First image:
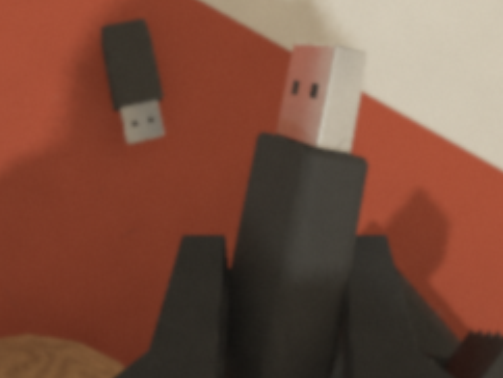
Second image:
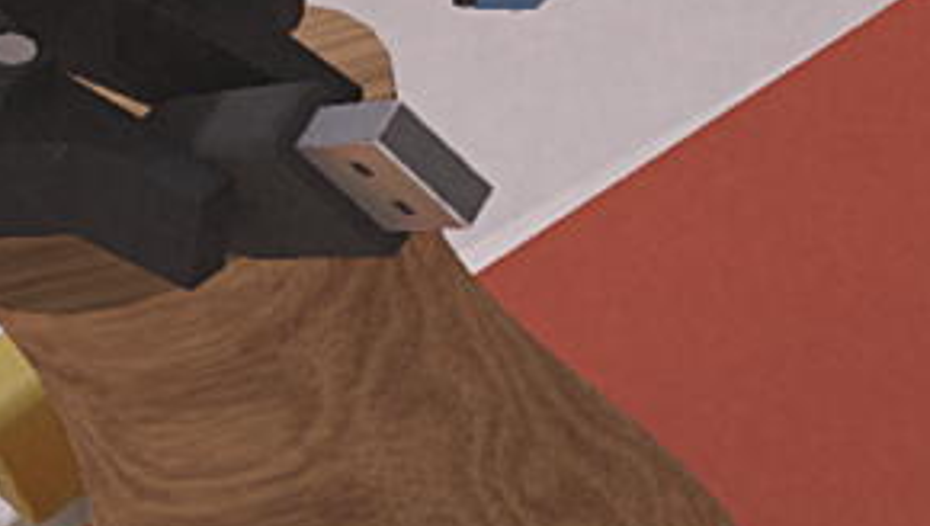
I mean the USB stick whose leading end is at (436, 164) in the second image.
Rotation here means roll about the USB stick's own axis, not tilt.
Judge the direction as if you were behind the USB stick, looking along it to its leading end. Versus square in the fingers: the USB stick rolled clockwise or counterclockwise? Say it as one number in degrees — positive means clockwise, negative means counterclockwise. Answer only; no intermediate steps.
25

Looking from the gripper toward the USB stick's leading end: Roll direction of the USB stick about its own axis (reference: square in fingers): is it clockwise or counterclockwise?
Clockwise

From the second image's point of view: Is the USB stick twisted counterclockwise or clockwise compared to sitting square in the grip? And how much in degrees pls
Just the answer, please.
Counterclockwise, 25°

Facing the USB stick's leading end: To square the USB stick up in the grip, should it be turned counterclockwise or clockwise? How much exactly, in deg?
Clockwise, 25°
